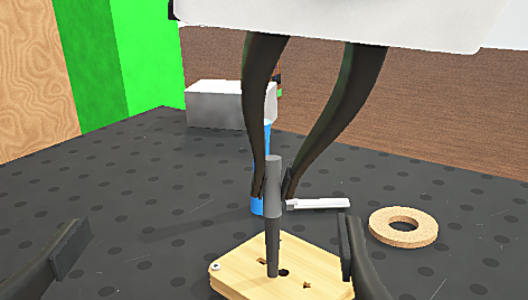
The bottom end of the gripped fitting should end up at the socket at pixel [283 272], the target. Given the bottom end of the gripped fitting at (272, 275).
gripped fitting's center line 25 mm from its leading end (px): (272, 232)
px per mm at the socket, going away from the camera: 1.2
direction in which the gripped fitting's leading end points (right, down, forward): [0.02, 0.95, 0.33]
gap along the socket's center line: 1.2 mm
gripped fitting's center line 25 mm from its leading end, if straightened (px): (271, 235)
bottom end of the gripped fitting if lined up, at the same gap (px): (283, 270)
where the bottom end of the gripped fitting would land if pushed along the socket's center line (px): (272, 277)
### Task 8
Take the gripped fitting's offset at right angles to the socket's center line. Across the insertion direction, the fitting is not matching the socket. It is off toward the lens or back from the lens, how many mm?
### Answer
Toward the lens, 3.6 mm.
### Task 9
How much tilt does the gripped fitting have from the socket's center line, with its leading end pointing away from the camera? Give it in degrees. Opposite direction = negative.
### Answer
-7.4
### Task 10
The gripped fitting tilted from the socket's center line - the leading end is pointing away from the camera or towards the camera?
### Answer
towards
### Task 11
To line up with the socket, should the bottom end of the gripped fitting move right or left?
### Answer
right
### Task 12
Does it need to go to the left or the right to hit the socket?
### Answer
right
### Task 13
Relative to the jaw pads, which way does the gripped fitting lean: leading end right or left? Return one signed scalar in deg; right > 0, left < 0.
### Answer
+7.2
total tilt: 7.5°
